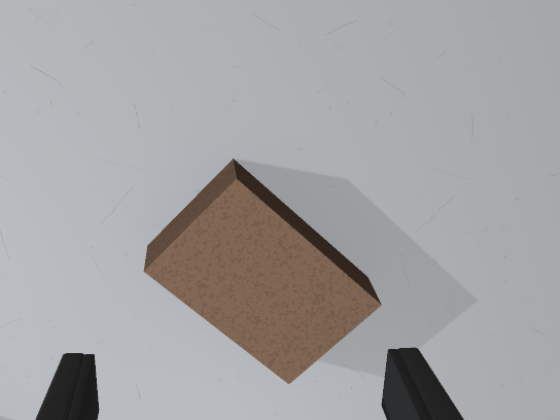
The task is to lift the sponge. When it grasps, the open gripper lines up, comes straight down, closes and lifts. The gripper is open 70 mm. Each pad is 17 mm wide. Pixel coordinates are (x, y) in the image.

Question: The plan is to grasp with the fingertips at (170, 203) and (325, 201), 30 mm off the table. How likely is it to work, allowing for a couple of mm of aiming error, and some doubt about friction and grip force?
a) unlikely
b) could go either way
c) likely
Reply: a
